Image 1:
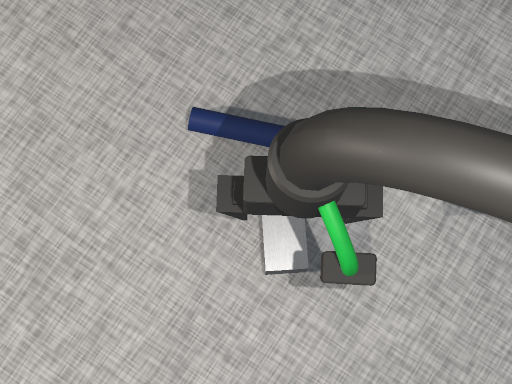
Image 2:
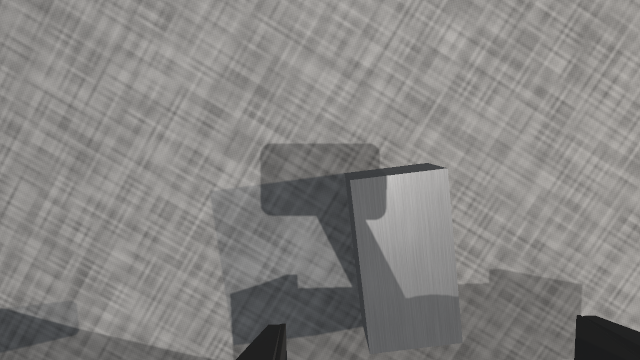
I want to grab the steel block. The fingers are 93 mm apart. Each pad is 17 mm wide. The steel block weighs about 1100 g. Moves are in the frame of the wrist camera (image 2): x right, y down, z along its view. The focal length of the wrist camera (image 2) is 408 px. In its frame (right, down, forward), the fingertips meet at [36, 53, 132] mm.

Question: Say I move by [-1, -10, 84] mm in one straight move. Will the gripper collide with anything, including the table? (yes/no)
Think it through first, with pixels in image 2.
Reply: Path of the gripper's tip: [431, 344] to [385, 262]
Height above the table: 99 mm to 15 mm
Nothing is in the way.
Answer: no

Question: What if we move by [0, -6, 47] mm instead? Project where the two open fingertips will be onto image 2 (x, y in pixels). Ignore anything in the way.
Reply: [295, 290] and [508, 284]

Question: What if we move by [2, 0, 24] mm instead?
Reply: [297, 322] and [541, 315]

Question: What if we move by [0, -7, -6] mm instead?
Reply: [285, 333] and [586, 324]
